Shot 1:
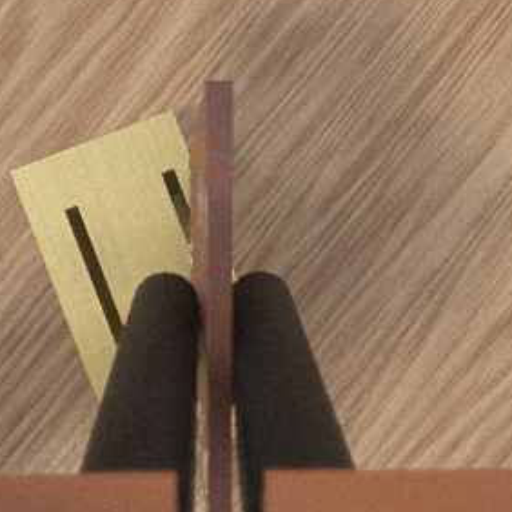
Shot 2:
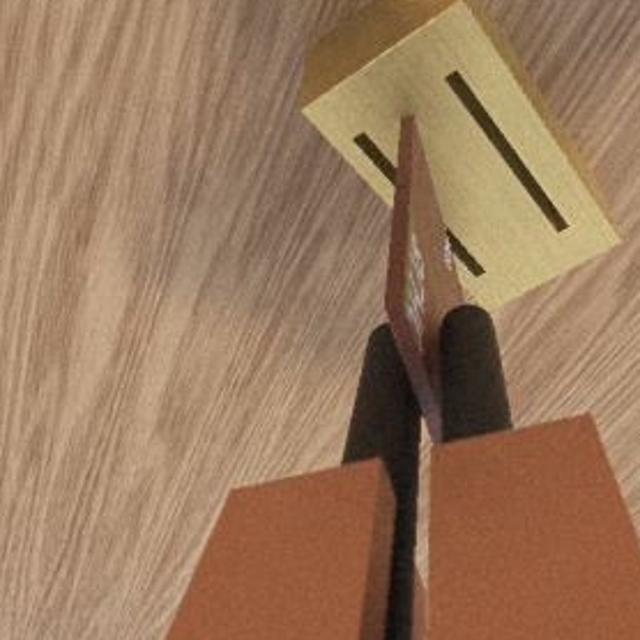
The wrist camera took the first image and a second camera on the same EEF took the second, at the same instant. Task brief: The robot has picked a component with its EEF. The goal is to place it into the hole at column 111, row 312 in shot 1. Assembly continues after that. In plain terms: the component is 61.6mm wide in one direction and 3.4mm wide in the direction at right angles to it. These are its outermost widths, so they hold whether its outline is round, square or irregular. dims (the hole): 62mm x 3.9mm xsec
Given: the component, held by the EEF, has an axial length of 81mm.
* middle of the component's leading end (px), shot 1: (196, 276)
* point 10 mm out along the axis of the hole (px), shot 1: (104, 312)
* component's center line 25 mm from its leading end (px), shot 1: (200, 284)
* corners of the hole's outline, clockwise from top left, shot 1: (64, 210), (77, 204), (157, 414), (144, 419)
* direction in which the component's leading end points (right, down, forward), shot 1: [-0.07, -0.16, 0.98]
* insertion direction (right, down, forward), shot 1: [-0.01, -0.01, 1.00]
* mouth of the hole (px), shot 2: (512, 159)
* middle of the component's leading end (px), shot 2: (435, 217)
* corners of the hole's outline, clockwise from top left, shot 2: (443, 78), (457, 69), (569, 227), (557, 233)
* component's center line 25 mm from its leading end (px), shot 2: (436, 267)
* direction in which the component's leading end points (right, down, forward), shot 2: [0.01, -0.57, 0.82]
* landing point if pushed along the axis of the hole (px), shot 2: (434, 207)
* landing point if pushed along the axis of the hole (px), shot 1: (197, 277)
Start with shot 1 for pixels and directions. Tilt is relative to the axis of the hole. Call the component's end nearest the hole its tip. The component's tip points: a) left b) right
a
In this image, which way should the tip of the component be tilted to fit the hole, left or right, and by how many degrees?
Right, 3 degrees
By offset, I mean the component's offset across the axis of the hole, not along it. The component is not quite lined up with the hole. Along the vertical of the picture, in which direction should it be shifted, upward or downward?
Downward
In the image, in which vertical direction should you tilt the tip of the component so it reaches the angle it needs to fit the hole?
Down
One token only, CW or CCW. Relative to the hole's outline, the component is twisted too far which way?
CW
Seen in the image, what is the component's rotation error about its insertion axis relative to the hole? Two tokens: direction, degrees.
clockwise 20
